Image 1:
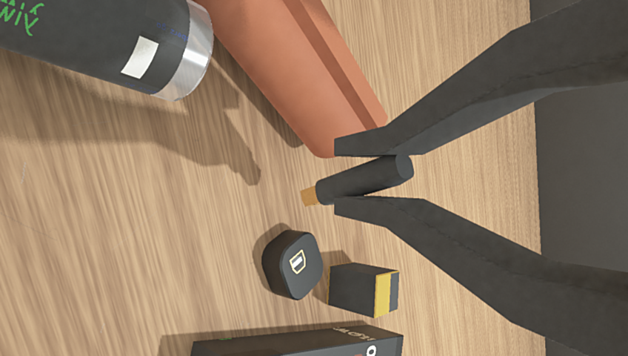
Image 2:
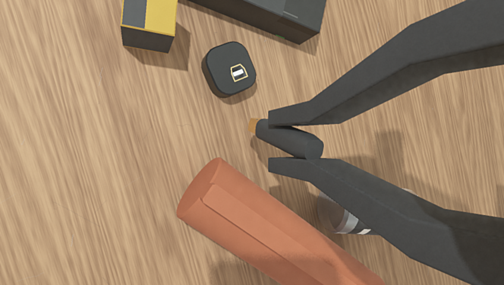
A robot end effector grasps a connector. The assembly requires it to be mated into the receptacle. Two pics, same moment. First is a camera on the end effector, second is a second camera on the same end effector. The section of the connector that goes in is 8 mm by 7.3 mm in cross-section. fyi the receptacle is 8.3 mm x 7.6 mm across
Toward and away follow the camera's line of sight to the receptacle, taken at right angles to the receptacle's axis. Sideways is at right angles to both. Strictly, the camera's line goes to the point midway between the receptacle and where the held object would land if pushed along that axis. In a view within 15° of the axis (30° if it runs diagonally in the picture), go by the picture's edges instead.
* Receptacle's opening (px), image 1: [298, 262]
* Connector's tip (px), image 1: [308, 198]
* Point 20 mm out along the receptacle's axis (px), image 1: [331, 269]
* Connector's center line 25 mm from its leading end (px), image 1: [347, 185]
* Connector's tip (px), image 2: [254, 124]
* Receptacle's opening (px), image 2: [238, 72]
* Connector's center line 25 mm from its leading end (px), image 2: [278, 134]
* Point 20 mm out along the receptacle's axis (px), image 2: [250, 64]
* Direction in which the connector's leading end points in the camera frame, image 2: [-0.47, -0.25, 0.85]
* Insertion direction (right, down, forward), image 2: [-0.36, 0.01, 0.93]
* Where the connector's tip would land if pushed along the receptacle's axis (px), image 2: [247, 125]
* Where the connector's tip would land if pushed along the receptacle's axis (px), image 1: [290, 197]
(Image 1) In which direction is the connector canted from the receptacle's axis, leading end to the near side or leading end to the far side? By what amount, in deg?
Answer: 10.7° to the far side
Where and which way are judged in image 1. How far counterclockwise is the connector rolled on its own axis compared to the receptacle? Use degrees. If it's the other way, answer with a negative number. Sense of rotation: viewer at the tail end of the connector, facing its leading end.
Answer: -24.8
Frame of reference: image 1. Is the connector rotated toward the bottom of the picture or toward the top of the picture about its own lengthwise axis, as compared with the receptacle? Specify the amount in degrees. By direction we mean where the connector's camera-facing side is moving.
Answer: 24.8° up
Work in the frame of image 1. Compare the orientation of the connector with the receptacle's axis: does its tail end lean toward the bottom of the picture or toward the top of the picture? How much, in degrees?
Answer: 13.2° up
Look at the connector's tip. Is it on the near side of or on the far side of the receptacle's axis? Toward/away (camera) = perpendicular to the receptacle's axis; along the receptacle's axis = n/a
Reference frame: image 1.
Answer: Near side
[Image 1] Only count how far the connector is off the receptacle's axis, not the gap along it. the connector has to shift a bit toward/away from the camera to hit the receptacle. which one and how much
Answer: away, 11.9 mm
